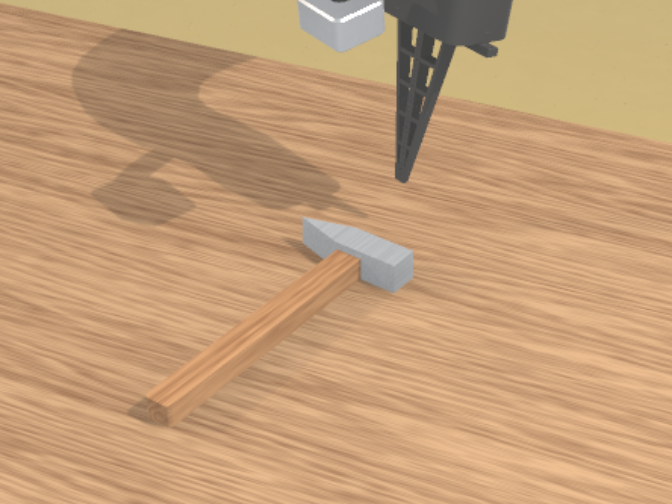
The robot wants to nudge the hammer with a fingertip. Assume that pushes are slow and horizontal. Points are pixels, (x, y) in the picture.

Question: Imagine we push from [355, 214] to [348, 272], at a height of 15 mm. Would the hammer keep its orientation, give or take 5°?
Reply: Yes
